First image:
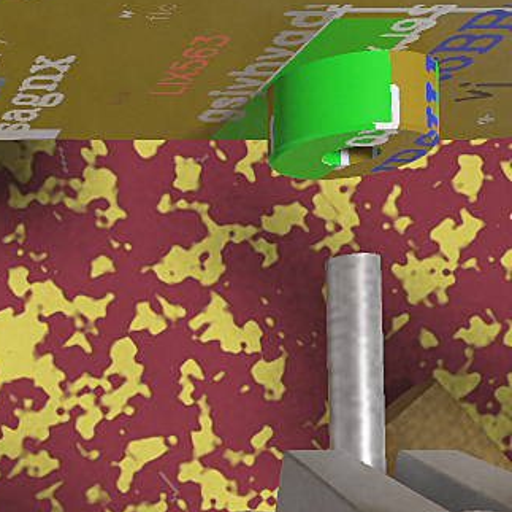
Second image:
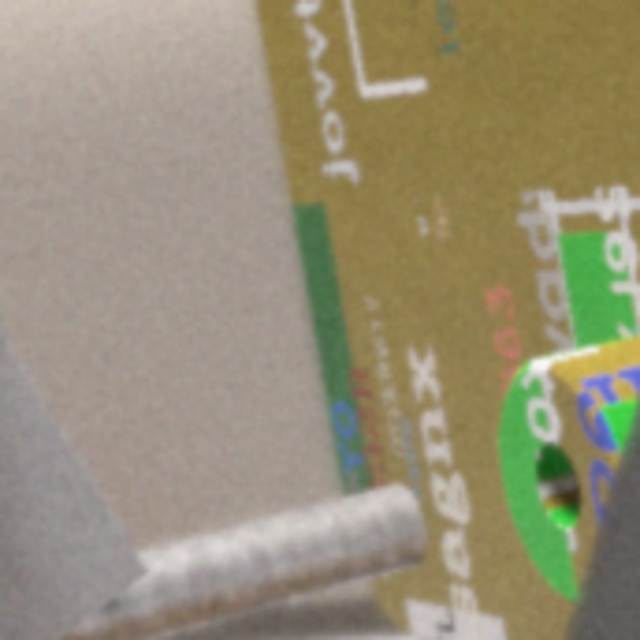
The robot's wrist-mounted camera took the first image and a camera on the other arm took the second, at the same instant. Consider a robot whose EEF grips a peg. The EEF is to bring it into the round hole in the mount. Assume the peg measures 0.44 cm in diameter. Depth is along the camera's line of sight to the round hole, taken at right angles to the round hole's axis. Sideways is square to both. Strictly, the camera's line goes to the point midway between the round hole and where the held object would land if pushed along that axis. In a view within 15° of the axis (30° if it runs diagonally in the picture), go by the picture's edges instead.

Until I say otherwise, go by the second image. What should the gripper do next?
It's lined up and straight, so guide it straight in.
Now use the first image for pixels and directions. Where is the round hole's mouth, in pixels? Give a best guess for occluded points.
(351, 155)
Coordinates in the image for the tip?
(352, 260)
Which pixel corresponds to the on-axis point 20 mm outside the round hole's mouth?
(355, 380)
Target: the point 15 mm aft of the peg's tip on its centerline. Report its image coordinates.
(356, 429)
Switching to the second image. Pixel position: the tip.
(406, 525)
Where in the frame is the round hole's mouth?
(558, 485)
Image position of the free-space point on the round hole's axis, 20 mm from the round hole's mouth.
(221, 576)
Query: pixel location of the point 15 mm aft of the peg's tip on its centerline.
(142, 596)
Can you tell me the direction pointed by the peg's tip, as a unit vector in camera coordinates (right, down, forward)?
[0.83, -0.18, 0.53]
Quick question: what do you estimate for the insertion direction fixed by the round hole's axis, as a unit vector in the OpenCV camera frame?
[0.83, -0.18, 0.53]
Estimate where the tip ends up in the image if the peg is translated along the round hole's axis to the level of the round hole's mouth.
(557, 484)
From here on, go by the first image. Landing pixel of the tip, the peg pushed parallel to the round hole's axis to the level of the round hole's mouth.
(350, 155)
